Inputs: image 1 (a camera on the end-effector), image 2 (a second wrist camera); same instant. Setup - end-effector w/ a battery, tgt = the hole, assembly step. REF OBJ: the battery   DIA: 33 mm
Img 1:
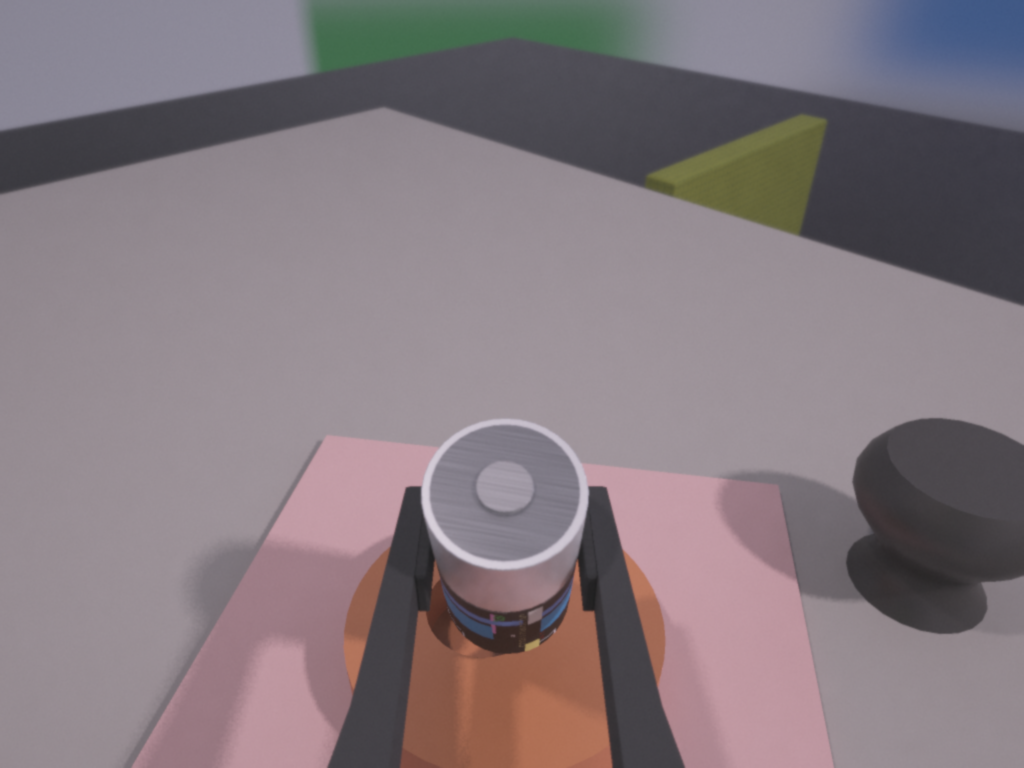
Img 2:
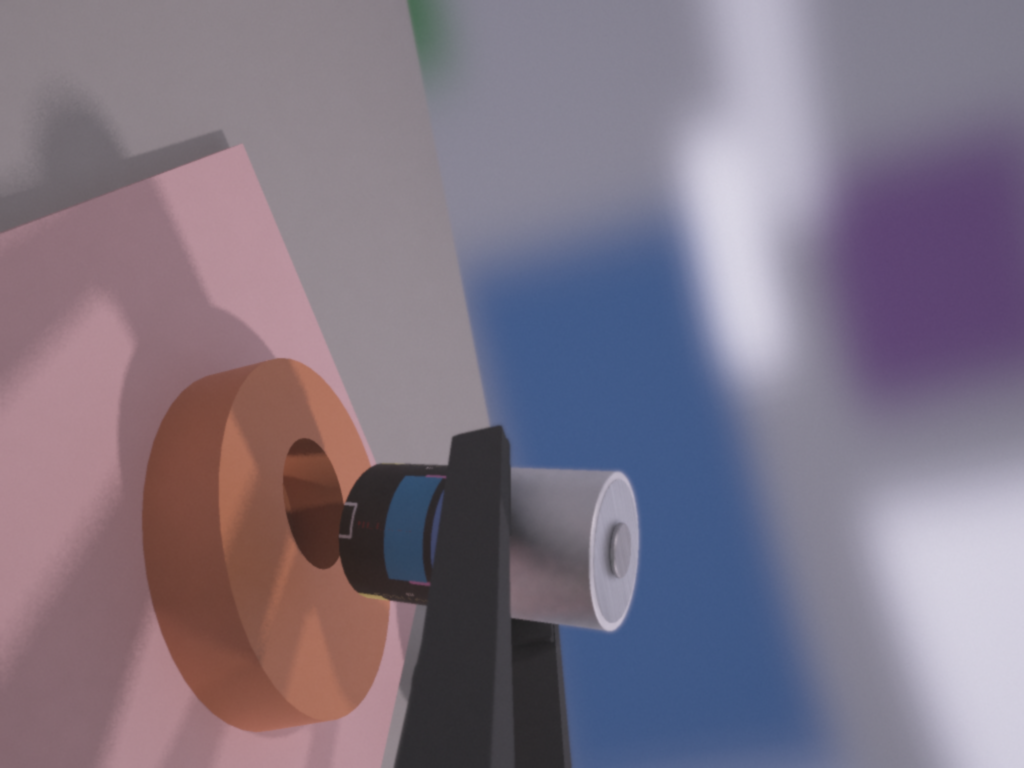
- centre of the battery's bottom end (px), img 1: (507, 590)
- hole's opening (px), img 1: (484, 606)
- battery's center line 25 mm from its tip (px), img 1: (506, 556)
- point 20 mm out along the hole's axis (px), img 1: (483, 558)
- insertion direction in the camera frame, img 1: [0.00, 0.81, 0.58]
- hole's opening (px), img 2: (316, 502)
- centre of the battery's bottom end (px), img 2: (380, 529)
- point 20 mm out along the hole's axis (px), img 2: (389, 486)
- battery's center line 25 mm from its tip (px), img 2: (468, 537)
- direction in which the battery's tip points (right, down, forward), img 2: [-0.90, 0.01, 0.44]
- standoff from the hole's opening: 16.0 mm
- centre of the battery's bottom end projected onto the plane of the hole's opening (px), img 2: (321, 541)
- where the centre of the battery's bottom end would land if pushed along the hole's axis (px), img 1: (507, 628)
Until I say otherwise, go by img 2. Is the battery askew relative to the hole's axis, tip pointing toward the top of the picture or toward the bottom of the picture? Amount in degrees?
13 degrees up
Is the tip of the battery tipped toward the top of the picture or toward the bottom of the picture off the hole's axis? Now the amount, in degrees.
13 degrees up
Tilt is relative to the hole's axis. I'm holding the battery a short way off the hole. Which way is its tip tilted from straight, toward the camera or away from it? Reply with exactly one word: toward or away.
away
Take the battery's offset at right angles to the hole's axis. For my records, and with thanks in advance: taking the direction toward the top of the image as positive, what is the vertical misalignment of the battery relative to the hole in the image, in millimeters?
-9.9 mm
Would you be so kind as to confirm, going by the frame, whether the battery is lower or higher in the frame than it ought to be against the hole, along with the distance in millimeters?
Lower, 9.9 mm
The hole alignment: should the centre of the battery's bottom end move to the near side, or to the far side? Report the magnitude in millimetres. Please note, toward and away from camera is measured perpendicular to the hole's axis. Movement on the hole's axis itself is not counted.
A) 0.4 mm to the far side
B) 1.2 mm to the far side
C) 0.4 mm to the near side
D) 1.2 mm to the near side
B
